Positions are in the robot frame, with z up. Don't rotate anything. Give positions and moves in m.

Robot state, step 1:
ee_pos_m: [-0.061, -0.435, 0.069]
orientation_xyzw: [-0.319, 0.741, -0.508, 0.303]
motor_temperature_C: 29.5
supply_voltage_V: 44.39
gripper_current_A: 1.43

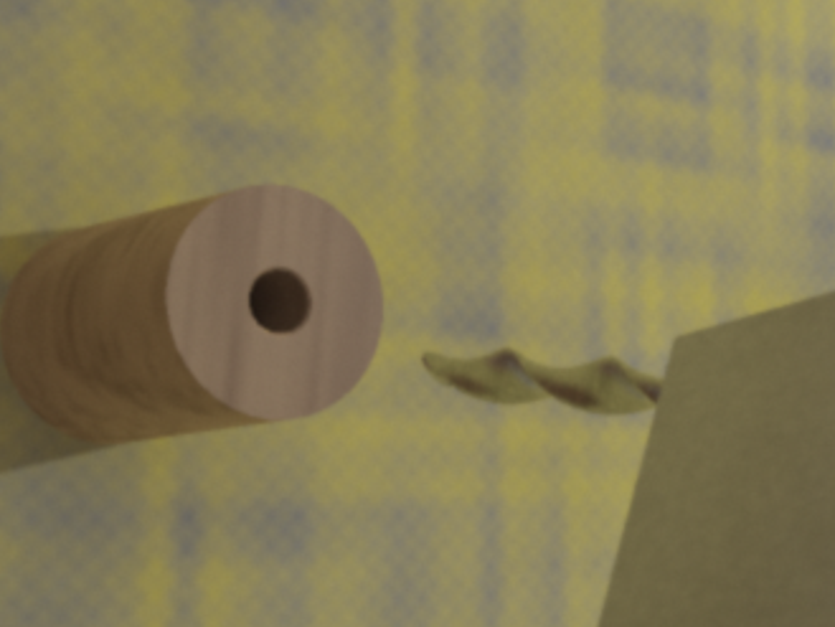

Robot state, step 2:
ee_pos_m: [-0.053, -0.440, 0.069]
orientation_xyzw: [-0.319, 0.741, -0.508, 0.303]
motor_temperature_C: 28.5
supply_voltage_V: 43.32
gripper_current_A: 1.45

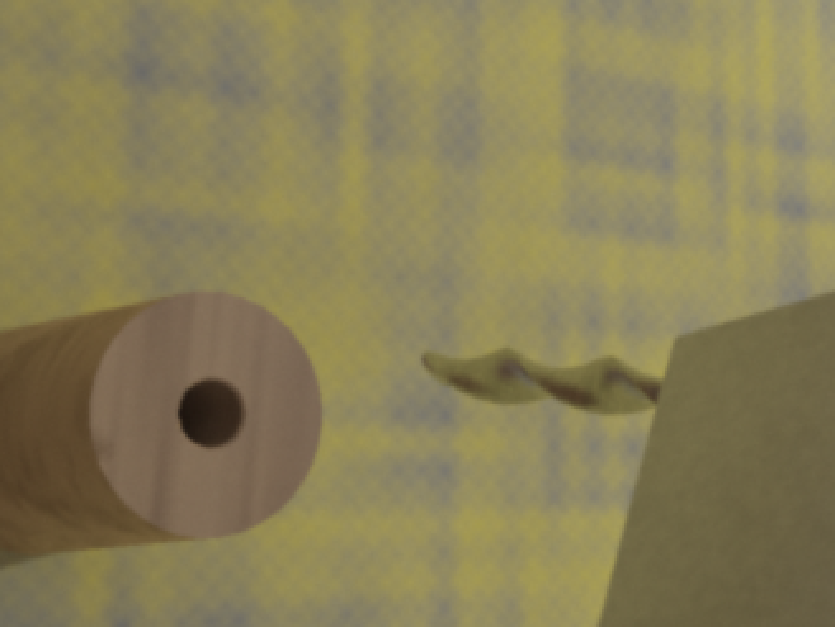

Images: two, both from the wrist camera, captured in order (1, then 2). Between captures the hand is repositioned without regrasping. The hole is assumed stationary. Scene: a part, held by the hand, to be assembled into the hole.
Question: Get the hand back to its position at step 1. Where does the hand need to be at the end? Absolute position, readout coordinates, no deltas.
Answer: [-0.061, -0.435, 0.069]
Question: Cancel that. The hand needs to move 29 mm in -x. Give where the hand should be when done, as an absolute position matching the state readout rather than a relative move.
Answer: [-0.082, -0.440, 0.069]
